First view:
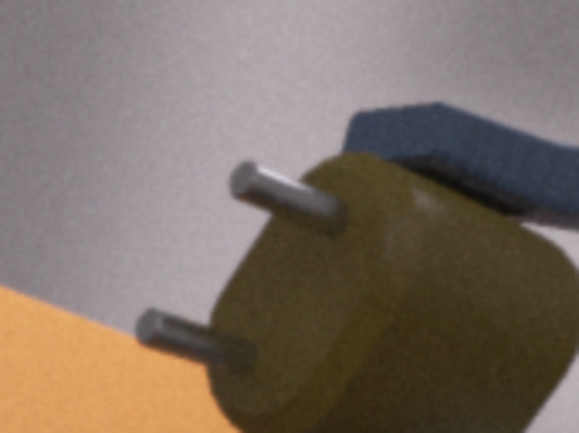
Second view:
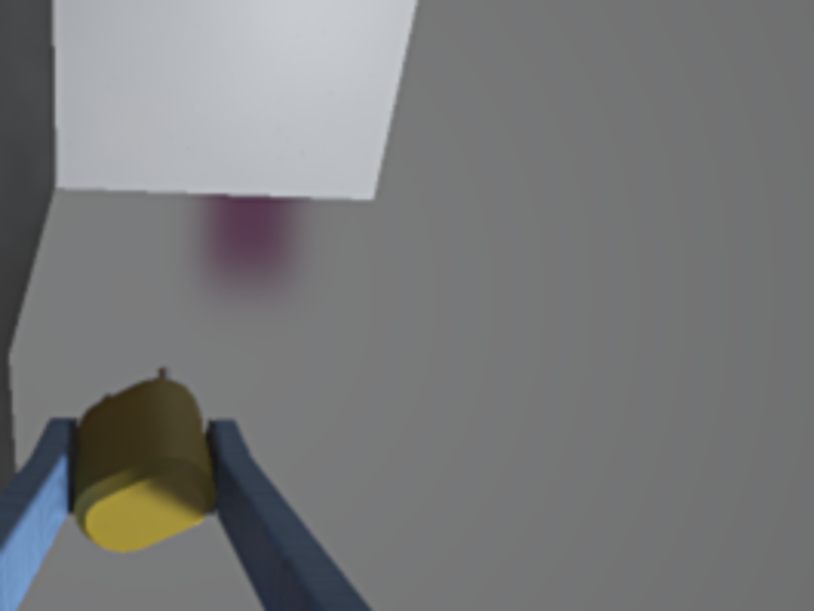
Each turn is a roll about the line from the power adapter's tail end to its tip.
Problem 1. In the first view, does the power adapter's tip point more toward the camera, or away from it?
Toward

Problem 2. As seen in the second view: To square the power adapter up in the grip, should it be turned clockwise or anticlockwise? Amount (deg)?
30° clockwise

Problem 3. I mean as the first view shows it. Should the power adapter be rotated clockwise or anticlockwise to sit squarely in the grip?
Anticlockwise

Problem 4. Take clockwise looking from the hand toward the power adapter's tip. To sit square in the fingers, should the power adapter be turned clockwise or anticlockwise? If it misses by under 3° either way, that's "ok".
Clockwise

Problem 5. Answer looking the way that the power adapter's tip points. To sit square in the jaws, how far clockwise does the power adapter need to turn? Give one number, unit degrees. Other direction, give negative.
+30
